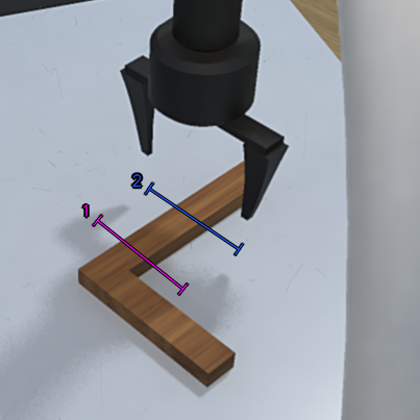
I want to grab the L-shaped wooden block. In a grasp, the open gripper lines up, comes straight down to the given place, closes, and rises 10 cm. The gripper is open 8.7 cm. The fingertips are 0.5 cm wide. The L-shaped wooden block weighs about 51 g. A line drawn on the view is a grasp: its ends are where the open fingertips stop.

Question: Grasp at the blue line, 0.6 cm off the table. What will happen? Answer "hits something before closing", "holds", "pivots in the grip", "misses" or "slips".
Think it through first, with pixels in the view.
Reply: Open fingertips: (149, 188) and (238, 249)
Way in: clear.
The fingers overlap it by 0.8 cm from their tips.
Width at the pads: 2.3 cm
Once gripped, the pads press on it head-on.
Weight: about 51 g
Center of mass: (173, 261), 4.8 cm horizontally from the middle of where it's gripped
The pads can hold that.
Answer: holds
